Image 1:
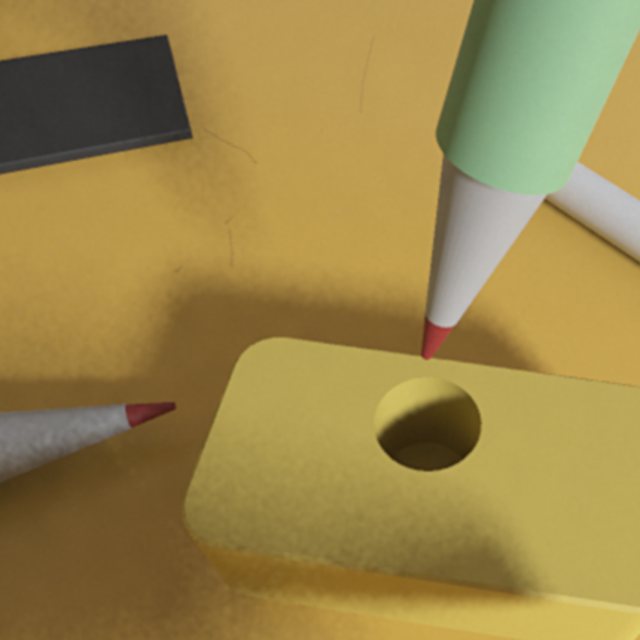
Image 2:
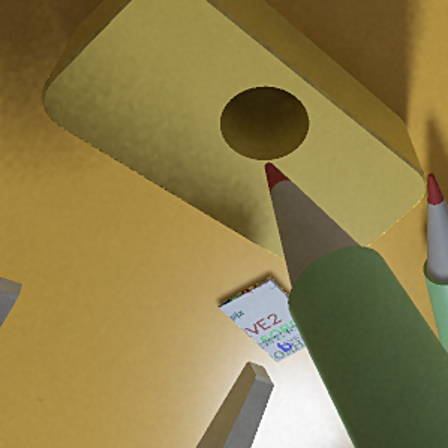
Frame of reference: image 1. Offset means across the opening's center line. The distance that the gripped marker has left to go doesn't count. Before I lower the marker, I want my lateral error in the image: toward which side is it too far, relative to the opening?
The left.
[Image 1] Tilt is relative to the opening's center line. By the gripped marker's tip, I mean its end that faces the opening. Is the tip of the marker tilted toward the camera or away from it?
toward
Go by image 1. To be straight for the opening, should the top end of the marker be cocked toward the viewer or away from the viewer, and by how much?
Toward the viewer, 8.2°
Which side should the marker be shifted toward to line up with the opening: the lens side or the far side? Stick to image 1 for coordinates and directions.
the lens side
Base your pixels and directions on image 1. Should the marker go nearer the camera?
Yes
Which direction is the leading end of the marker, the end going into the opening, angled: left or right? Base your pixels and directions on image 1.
left
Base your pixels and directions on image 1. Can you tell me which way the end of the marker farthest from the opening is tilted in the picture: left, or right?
Right
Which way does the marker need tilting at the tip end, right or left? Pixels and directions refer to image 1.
Right
